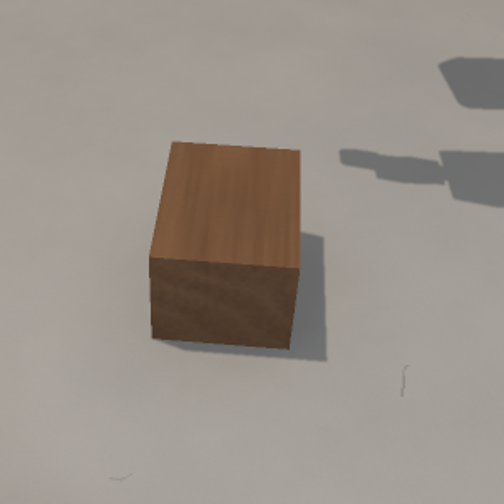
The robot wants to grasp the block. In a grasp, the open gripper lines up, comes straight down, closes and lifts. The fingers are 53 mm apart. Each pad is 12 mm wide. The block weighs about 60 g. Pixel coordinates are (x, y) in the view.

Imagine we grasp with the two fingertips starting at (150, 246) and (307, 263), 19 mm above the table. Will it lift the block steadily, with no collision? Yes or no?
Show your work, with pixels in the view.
Way in: clear.
The fingers overlap it by 19 mm from their tips.
Width at the pads: 45 mm
Once gripped, the pads press on it head-on.
Weight: about 60 g
Center of mass: (228, 241), 6 mm horizontally from the middle of where it's gripped
The pads can hold that.
Answer: Yes
